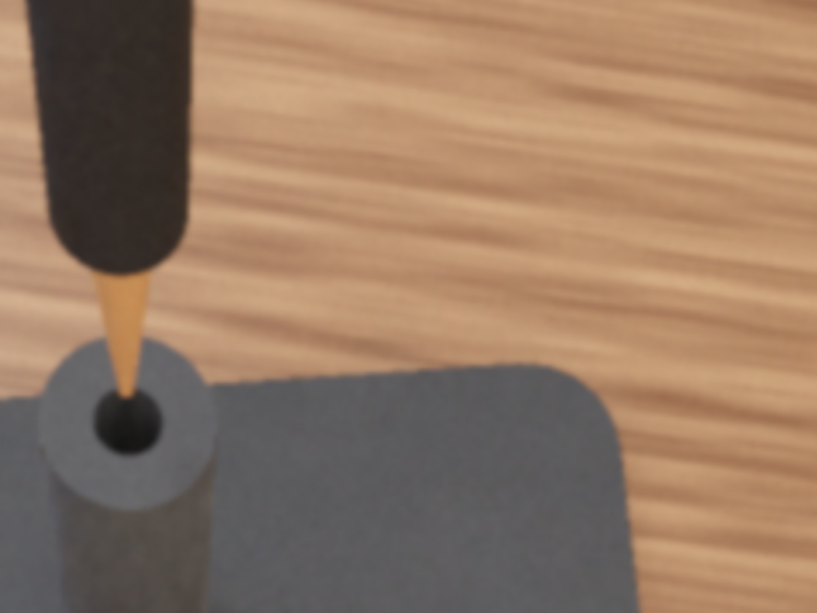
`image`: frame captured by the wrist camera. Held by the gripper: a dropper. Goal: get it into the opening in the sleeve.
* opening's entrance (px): (127,421)
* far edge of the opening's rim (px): (126,386)
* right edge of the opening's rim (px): (163,421)
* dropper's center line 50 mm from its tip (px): (114,105)
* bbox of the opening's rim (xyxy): [92, 387, 163, 456]
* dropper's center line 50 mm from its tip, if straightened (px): (114,105)
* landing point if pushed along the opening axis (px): (127,428)
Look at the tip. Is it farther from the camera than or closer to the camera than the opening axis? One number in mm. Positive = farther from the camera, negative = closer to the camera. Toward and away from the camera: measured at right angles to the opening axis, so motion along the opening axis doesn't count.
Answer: -0.7
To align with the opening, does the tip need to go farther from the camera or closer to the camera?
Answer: farther
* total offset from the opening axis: 0.7 mm
